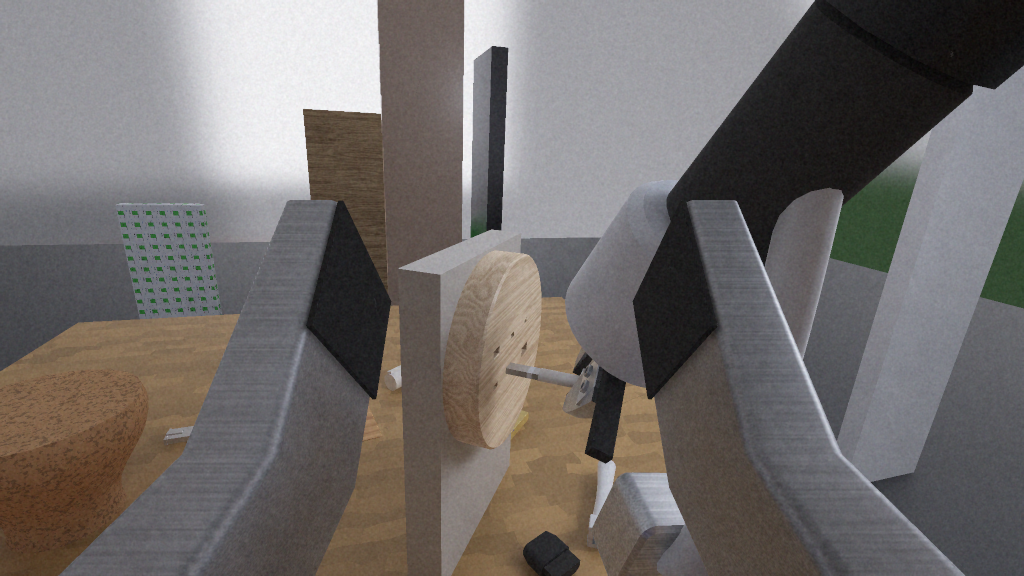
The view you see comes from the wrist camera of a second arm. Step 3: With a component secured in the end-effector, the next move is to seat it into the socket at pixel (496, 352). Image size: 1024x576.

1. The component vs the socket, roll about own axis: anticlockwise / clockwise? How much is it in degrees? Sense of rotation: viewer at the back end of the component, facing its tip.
Hard to tell from this view: probably between 9.0° clockwise and 25.0° anticlockwise. I'd look again from closer, or from another side.
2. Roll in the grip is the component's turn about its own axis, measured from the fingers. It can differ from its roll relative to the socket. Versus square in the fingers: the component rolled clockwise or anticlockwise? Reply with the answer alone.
clockwise
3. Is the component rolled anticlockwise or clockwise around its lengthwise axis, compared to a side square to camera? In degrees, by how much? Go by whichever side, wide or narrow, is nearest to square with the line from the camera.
Unclear from this view: somewhere between 3.0° anticlockwise and 37.0° anticlockwise. I'd look again from closer, or from another side.
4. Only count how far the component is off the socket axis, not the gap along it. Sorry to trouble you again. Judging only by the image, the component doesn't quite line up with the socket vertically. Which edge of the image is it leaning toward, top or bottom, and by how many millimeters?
Bottom, 7 mm
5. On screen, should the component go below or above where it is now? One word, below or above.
above
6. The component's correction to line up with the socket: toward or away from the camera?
Toward
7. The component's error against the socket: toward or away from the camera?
Away
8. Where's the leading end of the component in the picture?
[507, 367]
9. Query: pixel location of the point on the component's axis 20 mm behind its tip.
[543, 375]
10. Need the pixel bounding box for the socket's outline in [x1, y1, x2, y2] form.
[493, 346, 499, 359]
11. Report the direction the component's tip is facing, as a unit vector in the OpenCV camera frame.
[-0.94, -0.14, 0.30]
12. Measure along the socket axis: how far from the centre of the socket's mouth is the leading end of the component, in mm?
7 mm
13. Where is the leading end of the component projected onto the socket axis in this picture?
[508, 355]
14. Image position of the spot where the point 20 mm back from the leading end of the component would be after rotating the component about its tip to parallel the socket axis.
[543, 375]
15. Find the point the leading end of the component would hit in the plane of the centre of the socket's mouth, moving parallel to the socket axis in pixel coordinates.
[496, 365]
